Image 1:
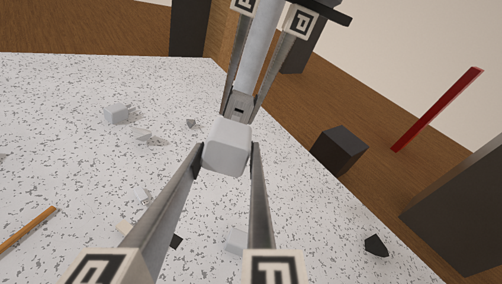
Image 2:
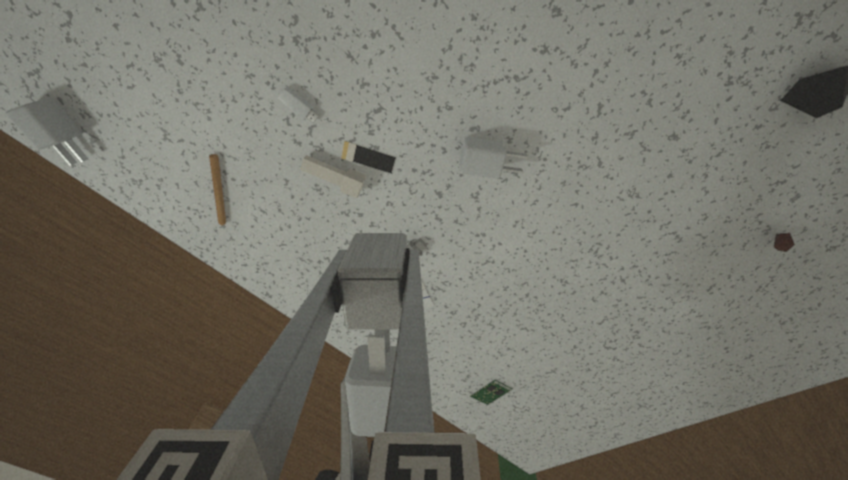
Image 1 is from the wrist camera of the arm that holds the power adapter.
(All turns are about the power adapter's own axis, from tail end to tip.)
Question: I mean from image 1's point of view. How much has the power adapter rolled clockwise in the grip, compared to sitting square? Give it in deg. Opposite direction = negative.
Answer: 20
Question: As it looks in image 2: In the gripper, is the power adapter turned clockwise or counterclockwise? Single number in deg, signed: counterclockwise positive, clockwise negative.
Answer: 20
